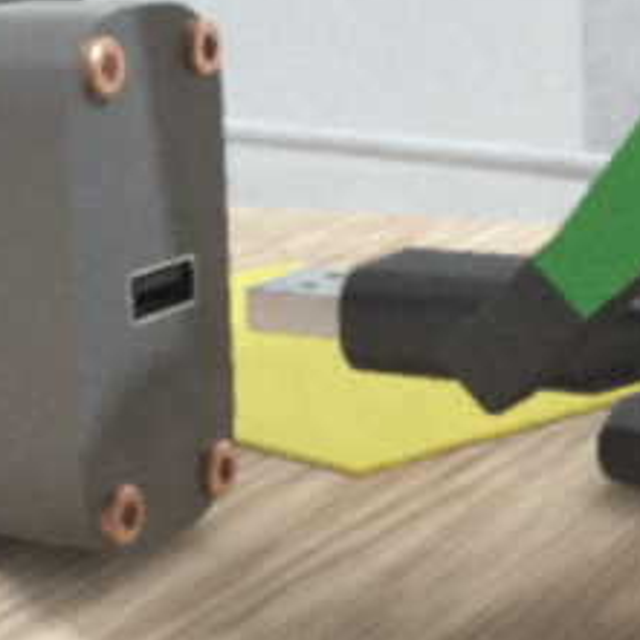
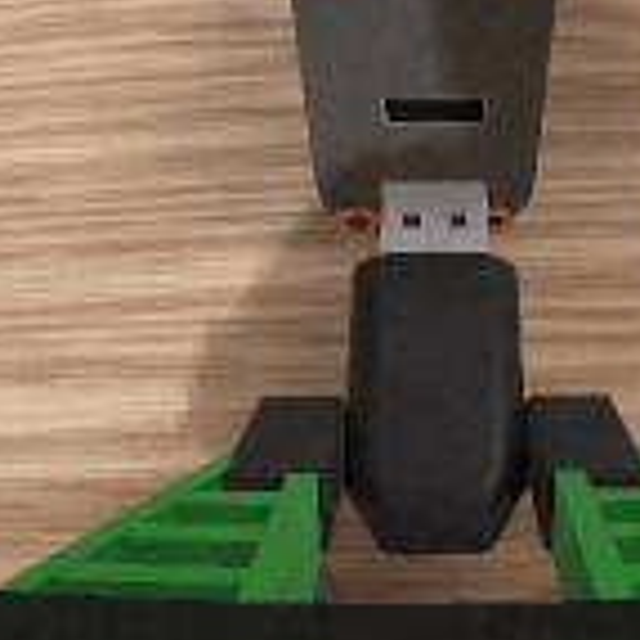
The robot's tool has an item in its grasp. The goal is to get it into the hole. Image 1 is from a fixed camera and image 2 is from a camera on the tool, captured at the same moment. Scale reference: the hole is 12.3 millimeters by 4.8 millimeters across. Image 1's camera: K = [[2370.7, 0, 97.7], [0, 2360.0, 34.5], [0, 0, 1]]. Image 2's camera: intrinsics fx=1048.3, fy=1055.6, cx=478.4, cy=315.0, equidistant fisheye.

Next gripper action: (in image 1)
It's lined up and straight, so guide it straight in.
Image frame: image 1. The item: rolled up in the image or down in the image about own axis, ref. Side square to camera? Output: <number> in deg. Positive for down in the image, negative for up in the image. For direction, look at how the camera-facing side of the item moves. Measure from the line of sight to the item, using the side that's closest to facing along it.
+13
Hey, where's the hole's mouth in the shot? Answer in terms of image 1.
(162, 289)
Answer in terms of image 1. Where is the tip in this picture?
(273, 298)
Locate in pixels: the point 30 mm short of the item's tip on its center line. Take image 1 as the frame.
(549, 322)
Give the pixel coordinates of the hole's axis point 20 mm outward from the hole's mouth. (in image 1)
(331, 304)
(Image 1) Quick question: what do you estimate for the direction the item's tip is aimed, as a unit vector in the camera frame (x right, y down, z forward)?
[-0.83, -0.01, 0.56]
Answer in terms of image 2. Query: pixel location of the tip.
(434, 192)
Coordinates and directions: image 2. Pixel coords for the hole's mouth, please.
(434, 109)
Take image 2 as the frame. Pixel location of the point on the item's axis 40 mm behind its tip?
(436, 517)
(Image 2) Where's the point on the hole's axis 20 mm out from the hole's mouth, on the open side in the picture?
(434, 239)
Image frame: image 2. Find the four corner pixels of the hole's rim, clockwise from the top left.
(385, 96), (484, 96), (482, 122), (386, 122)
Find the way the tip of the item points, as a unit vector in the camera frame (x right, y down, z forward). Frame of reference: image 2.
[-0.03, -0.85, 0.52]
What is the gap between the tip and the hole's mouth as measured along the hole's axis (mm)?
13 mm
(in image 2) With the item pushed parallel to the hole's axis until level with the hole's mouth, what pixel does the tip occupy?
(434, 108)
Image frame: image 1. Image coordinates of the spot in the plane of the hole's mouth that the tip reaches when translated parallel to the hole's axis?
(162, 288)
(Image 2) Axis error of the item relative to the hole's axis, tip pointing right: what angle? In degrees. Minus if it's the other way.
0
